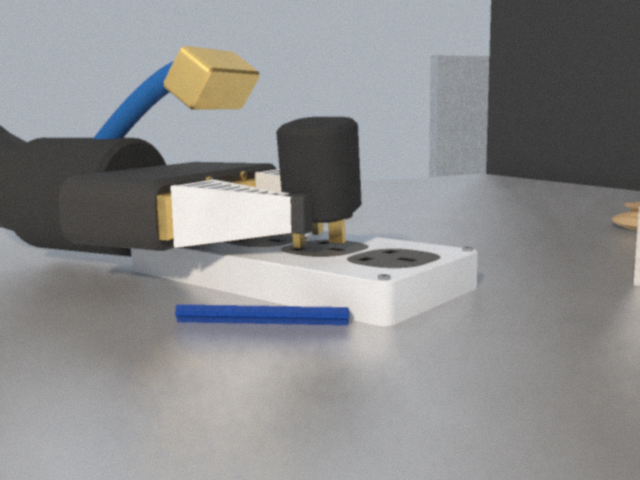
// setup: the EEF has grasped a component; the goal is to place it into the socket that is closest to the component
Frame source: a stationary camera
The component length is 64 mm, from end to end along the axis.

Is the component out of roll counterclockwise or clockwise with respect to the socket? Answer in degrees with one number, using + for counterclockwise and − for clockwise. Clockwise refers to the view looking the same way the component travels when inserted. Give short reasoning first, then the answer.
Across its leading end, its midline runs from (305, 239) to (344, 243)
Matched to the socket, that would run from (308, 237) to (341, 244)
So it's rolled about 13° counterclockwise
Answer: 13
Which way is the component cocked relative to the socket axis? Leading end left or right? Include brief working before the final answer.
Leading end at (324, 241)
50 mm back along its center line: (318, 149)
If it were straight, that would be at (323, 147)
The difference has a component of 4.7 px left
At about 1.93 px/mm, that's 4.7 / 1.93 = 2.4 mm
Its tail end leans asin(2.4 / 50) = 3° that way, so its leading end points right
Answer: right
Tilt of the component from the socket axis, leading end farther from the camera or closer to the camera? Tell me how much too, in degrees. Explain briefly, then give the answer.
If it were straight, the component would be seen about 79° from end-on
It's seen about 71° from end-on
Its tail end leans 79 - 71 = 8° closer to the camera, so its leading end points farther from the camera
Answer: 8 degrees farther
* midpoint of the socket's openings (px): (325, 247)
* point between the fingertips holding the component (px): (330, 207)
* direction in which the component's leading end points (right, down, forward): [0.06, 0.94, 0.33]
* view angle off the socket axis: 79 degrees
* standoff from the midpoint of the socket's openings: 3.5 mm
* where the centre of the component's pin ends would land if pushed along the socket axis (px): (324, 247)
